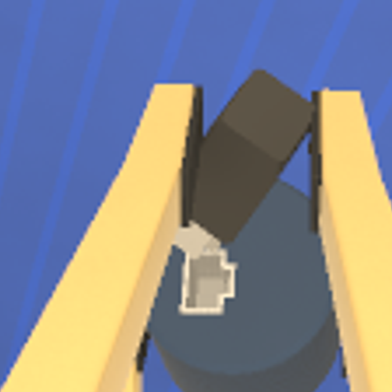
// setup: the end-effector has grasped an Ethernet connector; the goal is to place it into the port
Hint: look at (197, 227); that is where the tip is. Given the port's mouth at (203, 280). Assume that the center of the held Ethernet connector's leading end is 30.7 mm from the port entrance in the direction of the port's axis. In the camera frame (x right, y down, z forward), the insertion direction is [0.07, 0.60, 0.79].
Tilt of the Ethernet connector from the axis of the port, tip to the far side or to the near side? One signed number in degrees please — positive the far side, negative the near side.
7
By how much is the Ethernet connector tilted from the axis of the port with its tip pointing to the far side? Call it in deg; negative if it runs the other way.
7
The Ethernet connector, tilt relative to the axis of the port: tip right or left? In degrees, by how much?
Left, 20°
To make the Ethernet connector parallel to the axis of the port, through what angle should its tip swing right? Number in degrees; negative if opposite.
20
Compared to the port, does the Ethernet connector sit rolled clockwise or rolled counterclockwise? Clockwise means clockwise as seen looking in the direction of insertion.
Clockwise
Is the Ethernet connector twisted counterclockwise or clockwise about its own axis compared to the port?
Clockwise
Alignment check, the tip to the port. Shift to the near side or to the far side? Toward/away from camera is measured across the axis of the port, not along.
Far side
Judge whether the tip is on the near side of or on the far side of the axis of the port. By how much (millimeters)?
Near side, 1.4 mm
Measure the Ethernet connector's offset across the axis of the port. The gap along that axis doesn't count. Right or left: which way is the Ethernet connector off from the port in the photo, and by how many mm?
Right, 2.0 mm
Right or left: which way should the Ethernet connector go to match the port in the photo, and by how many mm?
Left, 2.0 mm
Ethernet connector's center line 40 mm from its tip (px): (254, 137)
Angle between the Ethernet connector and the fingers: 64°
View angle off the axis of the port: 21°
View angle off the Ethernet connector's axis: 26°
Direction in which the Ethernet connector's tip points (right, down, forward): [-0.28, 0.57, 0.77]
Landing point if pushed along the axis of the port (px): (214, 283)
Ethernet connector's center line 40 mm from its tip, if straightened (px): (169, 132)
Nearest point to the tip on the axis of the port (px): (186, 224)
